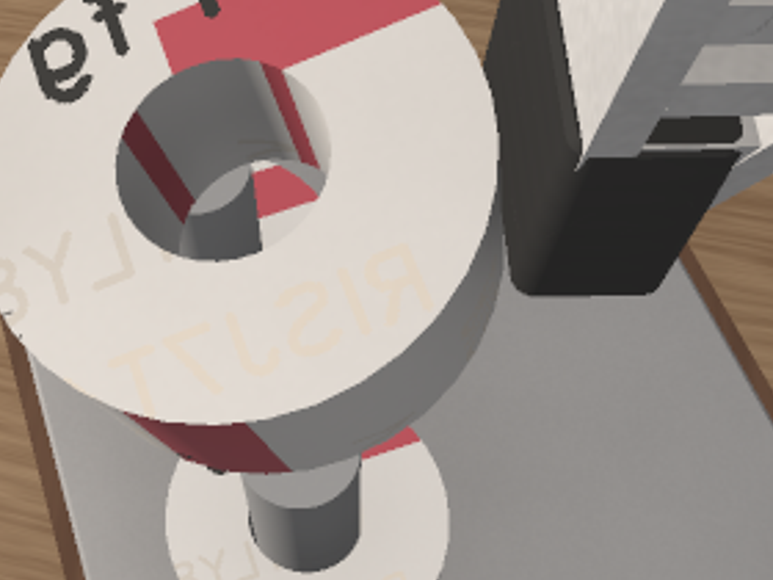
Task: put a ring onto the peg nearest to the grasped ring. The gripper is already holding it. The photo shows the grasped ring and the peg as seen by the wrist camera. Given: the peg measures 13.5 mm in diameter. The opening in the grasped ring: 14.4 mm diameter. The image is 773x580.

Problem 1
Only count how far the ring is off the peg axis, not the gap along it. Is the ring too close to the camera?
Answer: No.
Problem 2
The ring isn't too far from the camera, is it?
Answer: Yes, it is.
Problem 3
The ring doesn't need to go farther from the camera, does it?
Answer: No, it doesn't.
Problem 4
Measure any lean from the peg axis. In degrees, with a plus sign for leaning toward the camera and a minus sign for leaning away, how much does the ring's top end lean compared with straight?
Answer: +7°
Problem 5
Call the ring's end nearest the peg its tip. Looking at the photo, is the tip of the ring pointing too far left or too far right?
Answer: It's pointing too far right.
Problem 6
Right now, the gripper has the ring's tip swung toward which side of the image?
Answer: Right
